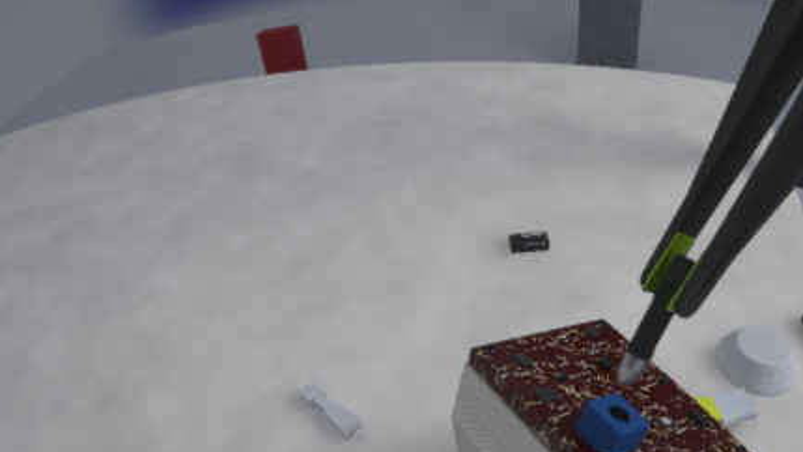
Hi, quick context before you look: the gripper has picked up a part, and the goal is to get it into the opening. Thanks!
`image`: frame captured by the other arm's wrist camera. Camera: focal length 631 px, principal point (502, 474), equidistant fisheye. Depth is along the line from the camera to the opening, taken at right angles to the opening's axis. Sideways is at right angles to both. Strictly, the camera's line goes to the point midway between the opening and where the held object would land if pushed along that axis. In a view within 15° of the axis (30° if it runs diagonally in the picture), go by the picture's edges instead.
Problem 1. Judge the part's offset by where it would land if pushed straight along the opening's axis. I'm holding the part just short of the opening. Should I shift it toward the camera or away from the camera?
I should shift it away from the camera.
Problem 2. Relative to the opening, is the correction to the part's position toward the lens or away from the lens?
Away from the lens
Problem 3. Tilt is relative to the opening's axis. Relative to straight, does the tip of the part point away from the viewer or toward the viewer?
toward
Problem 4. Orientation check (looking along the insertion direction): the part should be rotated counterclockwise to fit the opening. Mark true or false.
False
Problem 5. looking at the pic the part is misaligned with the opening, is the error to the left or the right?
to the left
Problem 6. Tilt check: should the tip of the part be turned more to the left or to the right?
right
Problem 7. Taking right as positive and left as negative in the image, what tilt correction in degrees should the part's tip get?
3°
